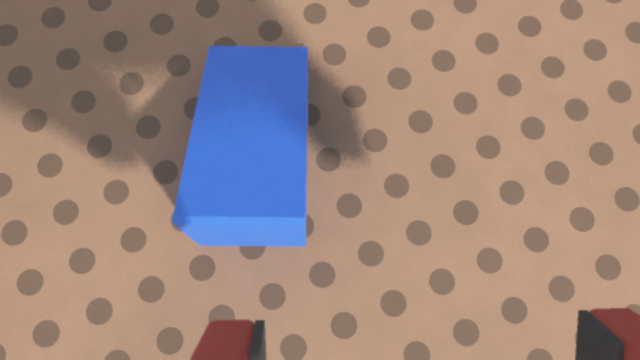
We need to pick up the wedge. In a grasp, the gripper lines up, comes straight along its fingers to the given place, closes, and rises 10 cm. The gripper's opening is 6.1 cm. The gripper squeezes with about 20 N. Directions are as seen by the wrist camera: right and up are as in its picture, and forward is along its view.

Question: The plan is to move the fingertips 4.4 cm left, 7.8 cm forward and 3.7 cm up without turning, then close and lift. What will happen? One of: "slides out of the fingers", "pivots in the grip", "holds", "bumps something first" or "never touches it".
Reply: holds

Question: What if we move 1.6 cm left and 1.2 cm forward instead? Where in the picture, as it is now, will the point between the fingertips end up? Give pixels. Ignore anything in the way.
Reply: (339, 341)

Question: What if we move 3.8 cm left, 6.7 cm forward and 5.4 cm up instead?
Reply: (260, 119)
